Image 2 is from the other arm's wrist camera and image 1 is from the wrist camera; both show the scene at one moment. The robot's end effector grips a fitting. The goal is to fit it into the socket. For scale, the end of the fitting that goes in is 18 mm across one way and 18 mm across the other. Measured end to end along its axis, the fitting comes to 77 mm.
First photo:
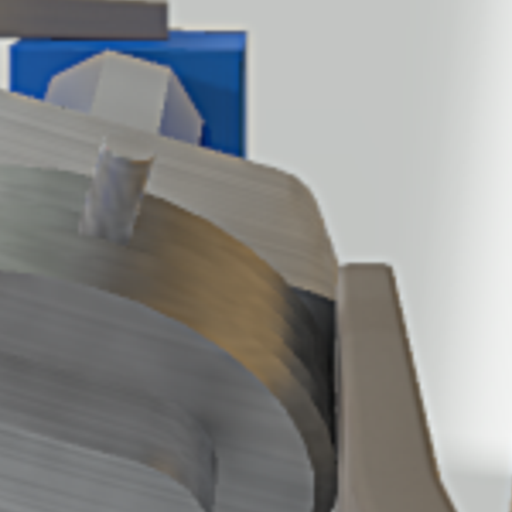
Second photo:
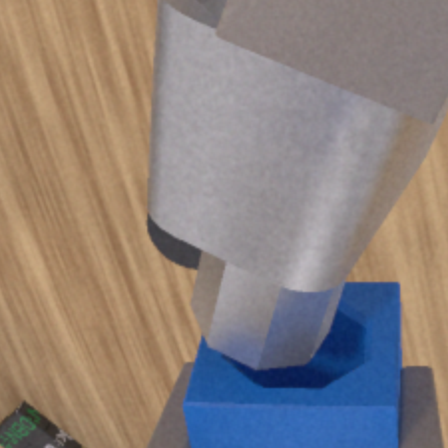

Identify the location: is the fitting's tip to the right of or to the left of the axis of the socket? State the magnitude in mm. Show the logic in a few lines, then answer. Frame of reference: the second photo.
Leading end at (258, 323), socket at (298, 338)
Gap along the axis ≈ 2.9 mm
Pushed straight in, it lands at (260, 339)
Its miss has a component of 37.7 px to the left
Scale that way ≈ 7.18 px/mm
Offset = 37.7 / 7.18 = 5.3 mm
Answer: left, 5.3 mm

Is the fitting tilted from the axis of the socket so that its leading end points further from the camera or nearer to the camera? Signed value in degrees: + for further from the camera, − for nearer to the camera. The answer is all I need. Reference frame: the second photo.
4

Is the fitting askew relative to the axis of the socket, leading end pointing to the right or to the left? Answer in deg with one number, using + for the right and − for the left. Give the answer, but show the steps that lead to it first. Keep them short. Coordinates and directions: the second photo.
Leading end at (258, 323)
30 mm back along its center line: (310, 140)
If it were straight, that would be at (237, 129)
The difference has a component of 71.1 px to the right
At about 8.16 px/mm, that's 71.1 / 8.16 = 8.7 mm
Its tail end leans asin(8.7 / 30) = 17° that way, so its leading end points to the left
Answer: -17
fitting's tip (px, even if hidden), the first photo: (120, 123)
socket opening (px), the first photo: (124, 164)
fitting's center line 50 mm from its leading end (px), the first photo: (64, 352)
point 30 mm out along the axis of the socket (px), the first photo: (98, 209)
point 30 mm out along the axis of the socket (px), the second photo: (282, 148)
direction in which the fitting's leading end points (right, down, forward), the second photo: [-0.30, 0.86, 0.41]
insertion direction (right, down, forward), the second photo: [0.00, 0.91, 0.42]
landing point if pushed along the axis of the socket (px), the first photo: (122, 120)

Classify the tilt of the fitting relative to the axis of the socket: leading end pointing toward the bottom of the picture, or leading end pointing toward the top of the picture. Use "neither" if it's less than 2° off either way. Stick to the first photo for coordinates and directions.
up

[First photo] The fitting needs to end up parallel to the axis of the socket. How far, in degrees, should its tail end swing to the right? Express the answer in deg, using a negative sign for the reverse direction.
1
